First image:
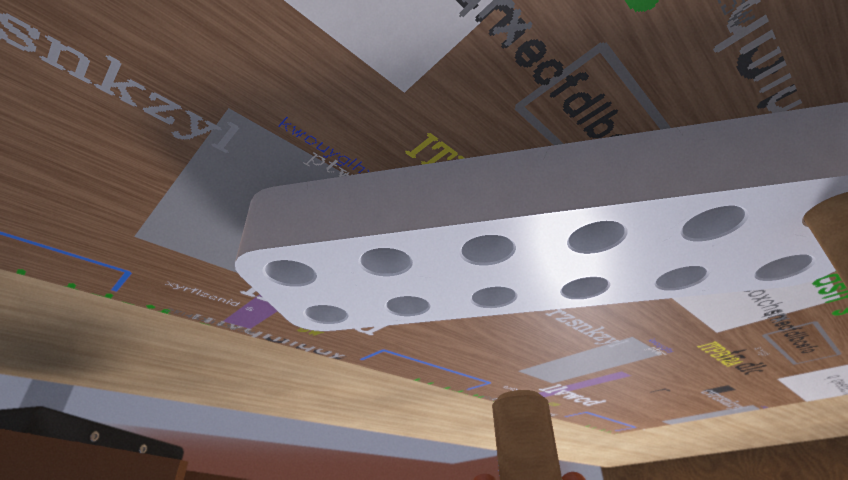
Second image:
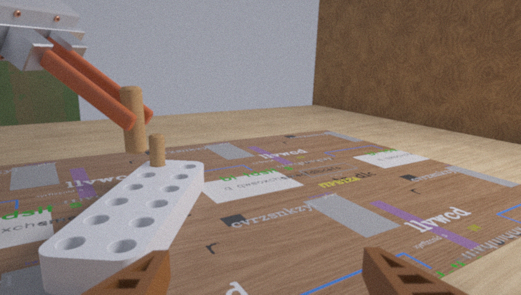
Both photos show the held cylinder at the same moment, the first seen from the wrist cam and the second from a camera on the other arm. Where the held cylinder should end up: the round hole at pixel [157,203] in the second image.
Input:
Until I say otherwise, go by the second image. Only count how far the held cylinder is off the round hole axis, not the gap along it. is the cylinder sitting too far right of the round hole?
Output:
no
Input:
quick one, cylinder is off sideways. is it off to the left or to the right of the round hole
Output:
to the left
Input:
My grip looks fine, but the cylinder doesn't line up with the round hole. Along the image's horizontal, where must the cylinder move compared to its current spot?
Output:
To the right of it.
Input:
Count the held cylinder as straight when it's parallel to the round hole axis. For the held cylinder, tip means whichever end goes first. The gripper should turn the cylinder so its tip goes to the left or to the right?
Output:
So the tip goes to the left.
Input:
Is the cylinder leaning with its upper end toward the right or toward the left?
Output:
Its upper end is leaning toward the left.
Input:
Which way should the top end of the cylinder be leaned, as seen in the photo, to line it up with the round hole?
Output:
Right
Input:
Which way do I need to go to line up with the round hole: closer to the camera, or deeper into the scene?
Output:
Closer to the camera.
